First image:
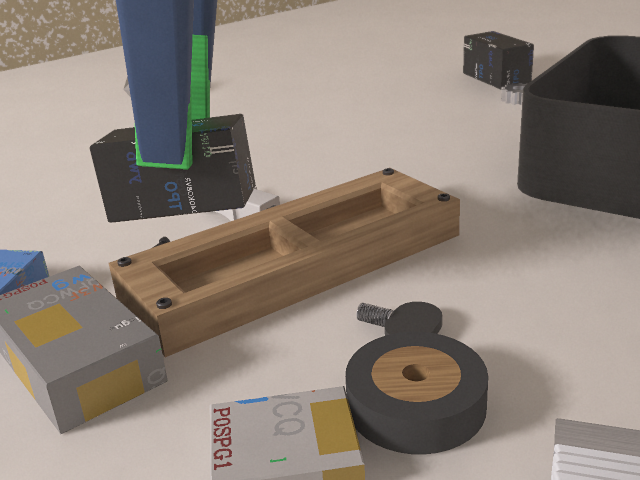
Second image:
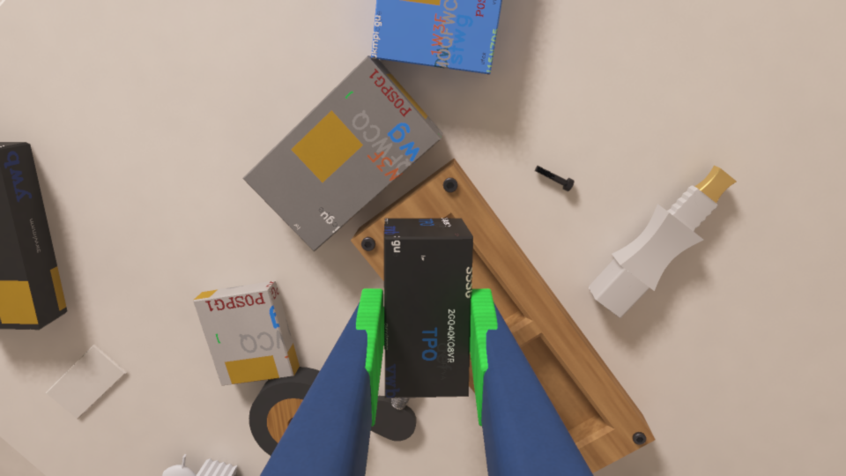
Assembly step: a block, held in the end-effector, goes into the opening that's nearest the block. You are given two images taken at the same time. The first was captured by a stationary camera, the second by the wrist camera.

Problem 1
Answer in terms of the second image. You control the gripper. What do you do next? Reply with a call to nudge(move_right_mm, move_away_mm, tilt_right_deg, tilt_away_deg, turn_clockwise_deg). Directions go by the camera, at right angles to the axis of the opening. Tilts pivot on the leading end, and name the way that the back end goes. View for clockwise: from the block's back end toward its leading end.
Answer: nudge(15.3, 11.2, -7, 5, -38)
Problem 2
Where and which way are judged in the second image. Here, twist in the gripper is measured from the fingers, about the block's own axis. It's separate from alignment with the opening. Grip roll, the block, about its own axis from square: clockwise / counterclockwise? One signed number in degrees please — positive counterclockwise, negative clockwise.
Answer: -1
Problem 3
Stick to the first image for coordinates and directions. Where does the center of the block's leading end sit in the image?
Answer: [184, 204]
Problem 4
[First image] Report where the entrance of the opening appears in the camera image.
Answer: [230, 254]
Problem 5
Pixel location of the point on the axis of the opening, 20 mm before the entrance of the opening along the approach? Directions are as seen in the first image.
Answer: [224, 213]
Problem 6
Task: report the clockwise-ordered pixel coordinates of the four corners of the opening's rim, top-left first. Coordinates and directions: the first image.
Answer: [157, 262], [268, 223], [302, 246], [185, 289]
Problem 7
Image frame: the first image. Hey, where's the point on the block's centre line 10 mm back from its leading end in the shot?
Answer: [179, 181]
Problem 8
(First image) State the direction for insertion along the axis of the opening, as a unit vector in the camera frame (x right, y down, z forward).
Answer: [0.07, 0.88, 0.47]
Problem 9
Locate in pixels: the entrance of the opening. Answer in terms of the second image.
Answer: [461, 289]
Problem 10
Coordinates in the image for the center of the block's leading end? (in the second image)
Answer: [422, 289]
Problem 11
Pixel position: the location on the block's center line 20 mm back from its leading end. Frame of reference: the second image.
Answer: [425, 308]
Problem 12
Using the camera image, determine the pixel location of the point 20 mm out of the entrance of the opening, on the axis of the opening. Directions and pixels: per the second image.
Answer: [460, 308]
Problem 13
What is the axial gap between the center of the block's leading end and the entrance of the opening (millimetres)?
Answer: 31.3
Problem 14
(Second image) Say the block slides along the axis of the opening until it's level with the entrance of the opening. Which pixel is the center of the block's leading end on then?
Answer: [427, 261]
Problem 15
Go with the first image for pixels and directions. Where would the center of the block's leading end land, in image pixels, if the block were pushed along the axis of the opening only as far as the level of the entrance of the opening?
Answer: [195, 271]
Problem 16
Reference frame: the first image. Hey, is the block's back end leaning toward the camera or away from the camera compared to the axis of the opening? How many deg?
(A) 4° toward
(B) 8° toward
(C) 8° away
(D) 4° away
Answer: C
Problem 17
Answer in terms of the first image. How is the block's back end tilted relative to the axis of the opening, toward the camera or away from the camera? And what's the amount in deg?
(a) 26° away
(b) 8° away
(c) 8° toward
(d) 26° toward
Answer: b
